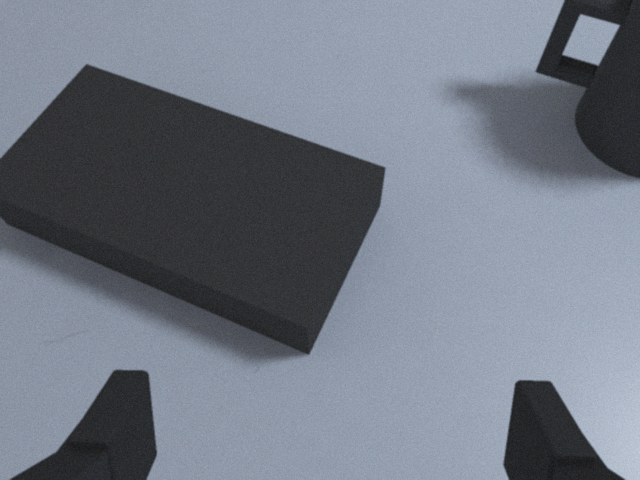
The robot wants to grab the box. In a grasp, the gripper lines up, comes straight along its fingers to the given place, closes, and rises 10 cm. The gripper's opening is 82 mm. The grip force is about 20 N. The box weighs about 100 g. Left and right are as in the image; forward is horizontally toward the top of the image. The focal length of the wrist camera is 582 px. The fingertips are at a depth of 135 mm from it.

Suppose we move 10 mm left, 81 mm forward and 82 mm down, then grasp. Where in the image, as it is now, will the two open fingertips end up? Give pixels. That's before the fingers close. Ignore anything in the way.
(207, 268) and (400, 273)

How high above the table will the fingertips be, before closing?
20 mm

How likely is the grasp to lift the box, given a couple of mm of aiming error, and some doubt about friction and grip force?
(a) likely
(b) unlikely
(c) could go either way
b
